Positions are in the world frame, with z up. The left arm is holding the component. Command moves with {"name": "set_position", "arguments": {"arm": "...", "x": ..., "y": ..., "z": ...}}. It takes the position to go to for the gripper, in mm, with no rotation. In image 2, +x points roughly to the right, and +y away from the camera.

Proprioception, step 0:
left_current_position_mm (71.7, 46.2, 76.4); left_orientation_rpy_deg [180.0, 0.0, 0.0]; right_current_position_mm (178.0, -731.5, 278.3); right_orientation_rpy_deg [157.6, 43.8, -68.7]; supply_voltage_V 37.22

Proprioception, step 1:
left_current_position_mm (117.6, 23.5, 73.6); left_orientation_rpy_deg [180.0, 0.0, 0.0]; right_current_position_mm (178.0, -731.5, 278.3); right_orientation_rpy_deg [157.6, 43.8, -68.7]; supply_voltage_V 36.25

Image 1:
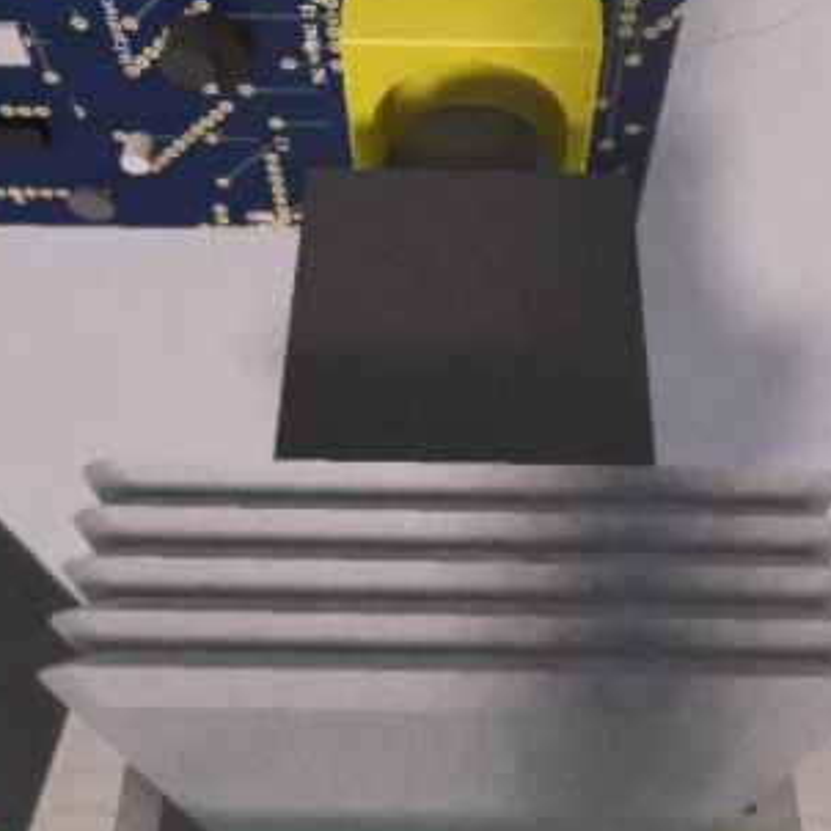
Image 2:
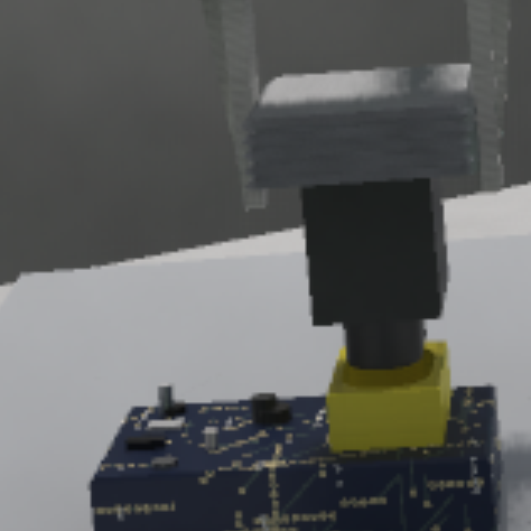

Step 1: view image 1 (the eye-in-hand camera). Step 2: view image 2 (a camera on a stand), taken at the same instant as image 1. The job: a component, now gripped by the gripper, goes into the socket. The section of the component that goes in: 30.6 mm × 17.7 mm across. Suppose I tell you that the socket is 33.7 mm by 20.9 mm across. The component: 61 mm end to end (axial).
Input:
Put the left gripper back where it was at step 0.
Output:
{"name": "set_position", "arguments": {"arm": "left", "x": 71.7, "y": 46.2, "z": 76.4}}
